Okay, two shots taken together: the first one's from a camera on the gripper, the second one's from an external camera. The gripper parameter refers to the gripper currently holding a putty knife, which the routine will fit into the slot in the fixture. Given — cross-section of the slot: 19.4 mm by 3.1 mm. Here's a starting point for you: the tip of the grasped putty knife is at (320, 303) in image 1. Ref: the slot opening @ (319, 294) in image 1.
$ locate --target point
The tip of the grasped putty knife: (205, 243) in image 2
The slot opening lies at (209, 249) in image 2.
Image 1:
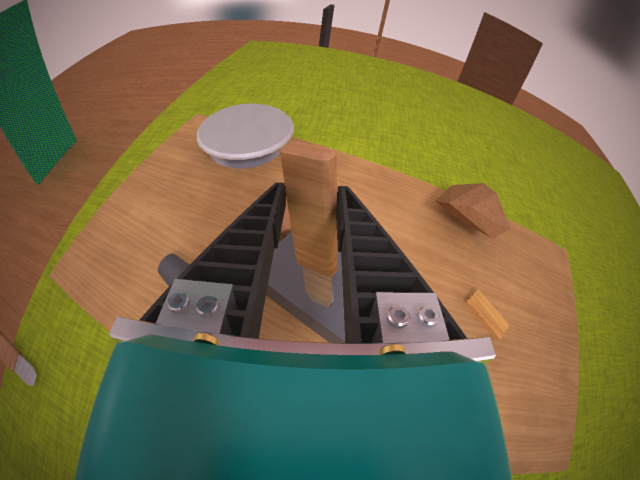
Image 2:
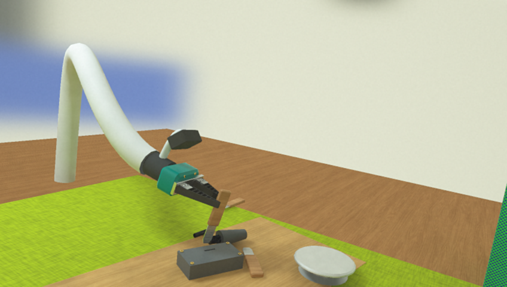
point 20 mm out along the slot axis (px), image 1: (323, 282)
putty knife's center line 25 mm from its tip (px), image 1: (317, 278)
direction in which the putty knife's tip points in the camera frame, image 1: [0.05, 0.72, 0.69]
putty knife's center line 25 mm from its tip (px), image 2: (210, 230)
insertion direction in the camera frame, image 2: [-0.10, 0.98, 0.18]
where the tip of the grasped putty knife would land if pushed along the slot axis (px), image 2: (205, 248)
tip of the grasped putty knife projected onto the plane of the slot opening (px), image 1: (318, 308)

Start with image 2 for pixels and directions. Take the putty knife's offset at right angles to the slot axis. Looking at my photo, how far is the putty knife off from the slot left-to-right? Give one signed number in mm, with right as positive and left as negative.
-8 mm

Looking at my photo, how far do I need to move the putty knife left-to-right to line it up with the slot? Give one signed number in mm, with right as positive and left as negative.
+8 mm

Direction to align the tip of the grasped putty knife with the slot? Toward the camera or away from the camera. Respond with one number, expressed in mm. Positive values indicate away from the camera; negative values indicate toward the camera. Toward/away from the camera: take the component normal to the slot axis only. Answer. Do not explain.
-5

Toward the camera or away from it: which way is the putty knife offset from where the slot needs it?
Away

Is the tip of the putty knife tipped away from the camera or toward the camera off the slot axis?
toward

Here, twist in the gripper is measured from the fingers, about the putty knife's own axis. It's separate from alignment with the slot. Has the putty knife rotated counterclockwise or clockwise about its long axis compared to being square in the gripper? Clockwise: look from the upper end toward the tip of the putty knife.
clockwise

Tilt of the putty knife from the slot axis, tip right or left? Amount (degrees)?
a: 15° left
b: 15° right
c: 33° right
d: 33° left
a

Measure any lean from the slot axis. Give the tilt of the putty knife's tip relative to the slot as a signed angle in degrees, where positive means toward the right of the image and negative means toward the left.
-15°

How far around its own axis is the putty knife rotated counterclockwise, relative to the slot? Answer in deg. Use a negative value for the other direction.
5

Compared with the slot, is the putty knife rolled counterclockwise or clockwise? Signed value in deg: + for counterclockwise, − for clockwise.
5
